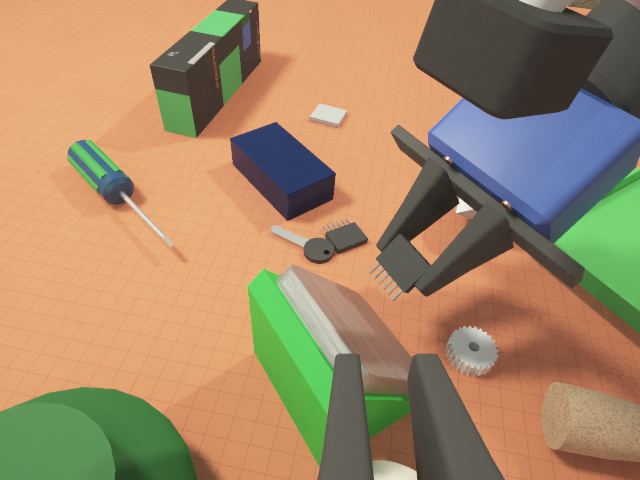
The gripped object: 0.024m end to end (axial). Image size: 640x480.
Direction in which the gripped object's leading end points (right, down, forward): [-0.64, 0.71, 0.28]
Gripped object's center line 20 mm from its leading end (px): (410, 256)
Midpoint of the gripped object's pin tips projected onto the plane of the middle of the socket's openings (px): (357, 309)
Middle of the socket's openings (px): (357, 306)

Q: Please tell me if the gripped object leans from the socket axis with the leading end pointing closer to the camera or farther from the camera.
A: Farther

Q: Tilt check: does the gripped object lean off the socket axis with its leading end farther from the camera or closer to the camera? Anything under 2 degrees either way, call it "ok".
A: Farther
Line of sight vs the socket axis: 77 degrees

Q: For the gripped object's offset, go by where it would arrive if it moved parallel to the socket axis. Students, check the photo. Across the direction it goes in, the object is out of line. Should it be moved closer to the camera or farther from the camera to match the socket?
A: Farther

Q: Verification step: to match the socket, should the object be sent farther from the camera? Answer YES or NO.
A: YES

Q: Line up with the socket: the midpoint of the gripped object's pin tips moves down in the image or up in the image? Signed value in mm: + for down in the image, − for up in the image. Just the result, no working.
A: -0.9

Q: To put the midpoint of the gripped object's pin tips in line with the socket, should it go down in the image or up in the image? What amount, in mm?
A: Up, 0.9 mm
